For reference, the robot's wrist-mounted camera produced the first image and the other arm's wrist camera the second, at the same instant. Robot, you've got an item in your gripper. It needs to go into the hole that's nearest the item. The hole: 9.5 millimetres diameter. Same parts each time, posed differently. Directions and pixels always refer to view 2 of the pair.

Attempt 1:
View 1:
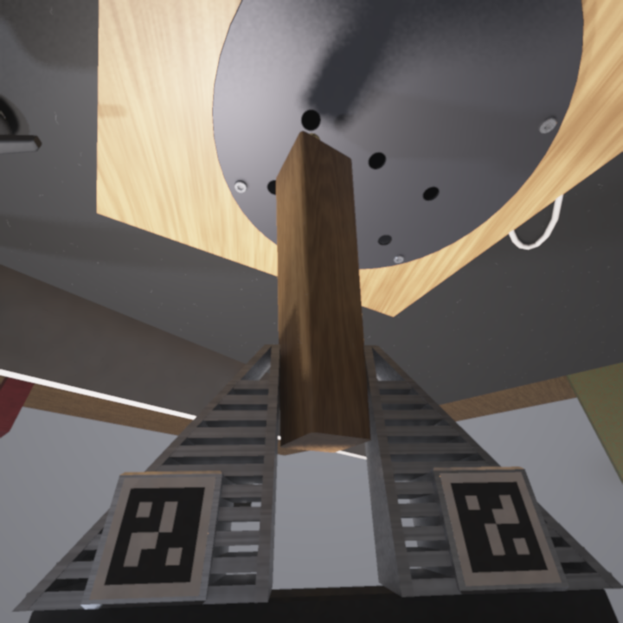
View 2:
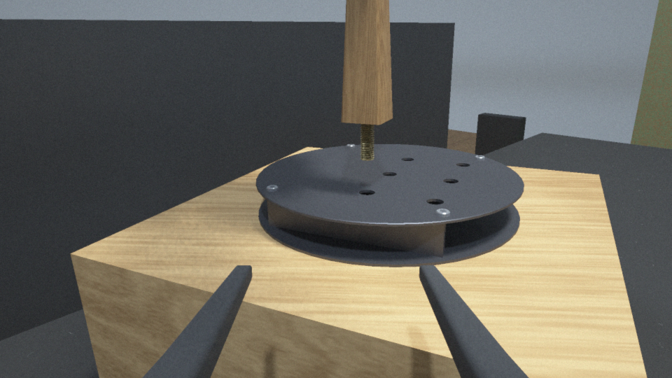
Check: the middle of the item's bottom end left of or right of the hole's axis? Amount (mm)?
0.0 mm
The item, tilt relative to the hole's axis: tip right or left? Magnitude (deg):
0°
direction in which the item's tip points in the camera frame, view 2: [0.02, 0.94, 0.33]

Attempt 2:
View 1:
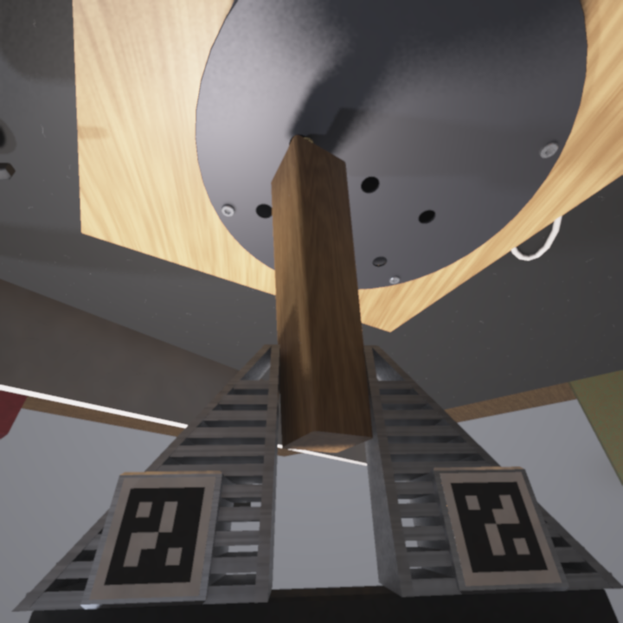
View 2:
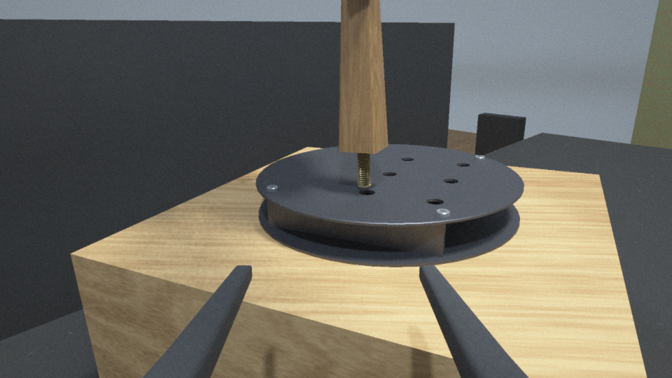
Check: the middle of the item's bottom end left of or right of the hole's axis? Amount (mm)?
1.6 mm left
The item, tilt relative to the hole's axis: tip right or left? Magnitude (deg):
1° right
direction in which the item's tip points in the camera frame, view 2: [0.04, 0.95, 0.30]

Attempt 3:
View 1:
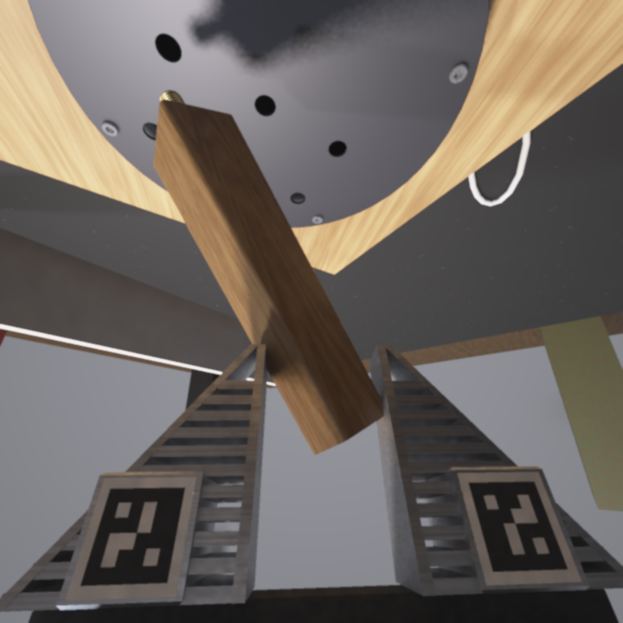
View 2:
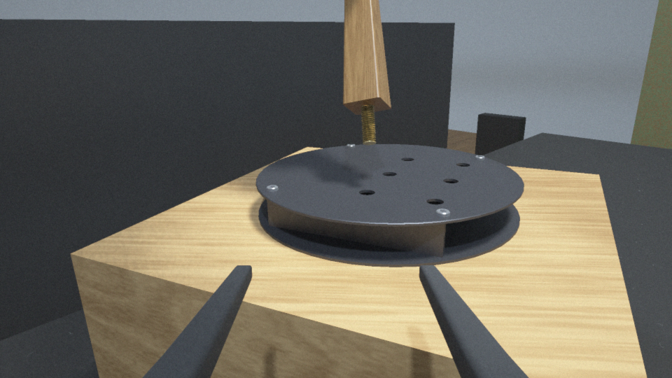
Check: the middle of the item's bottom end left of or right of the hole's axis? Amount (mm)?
1.3 mm right
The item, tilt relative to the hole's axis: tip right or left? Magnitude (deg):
3° right
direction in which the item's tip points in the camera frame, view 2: [0.04, 0.99, -0.16]

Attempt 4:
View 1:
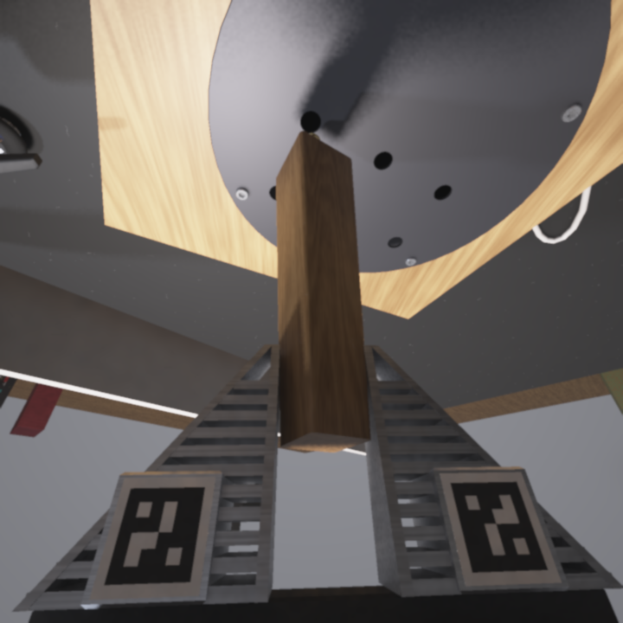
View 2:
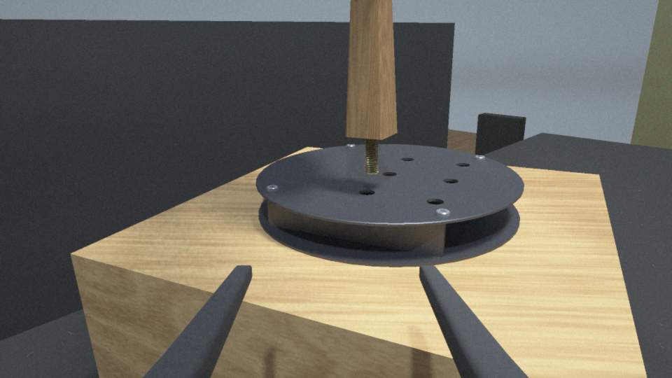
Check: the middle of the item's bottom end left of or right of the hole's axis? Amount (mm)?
2.7 mm right
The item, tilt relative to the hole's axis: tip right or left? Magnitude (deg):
0°
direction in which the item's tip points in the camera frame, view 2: [0.03, 0.95, 0.31]
